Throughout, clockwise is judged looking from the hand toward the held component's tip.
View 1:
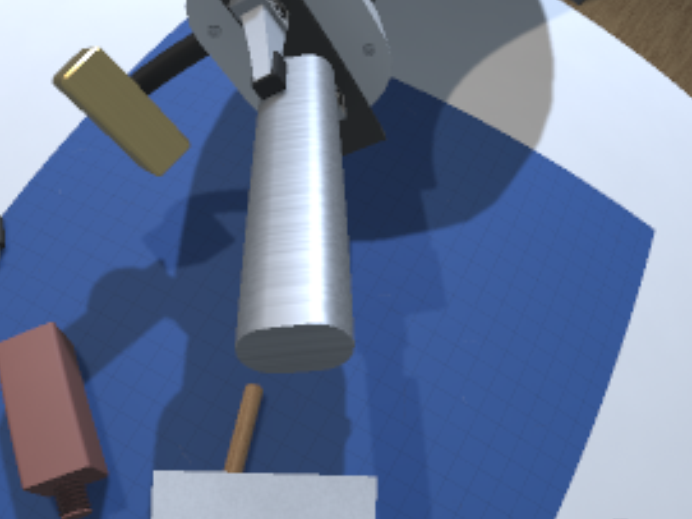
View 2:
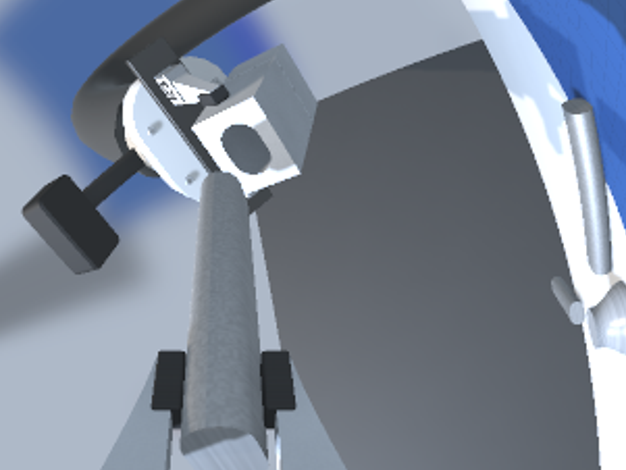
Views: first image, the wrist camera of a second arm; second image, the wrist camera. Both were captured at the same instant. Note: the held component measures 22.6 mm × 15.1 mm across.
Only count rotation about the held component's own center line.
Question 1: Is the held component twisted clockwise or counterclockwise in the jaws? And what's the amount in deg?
19° counterclockwise
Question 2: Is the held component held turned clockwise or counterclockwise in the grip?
counterclockwise
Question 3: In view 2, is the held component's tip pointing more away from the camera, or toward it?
away
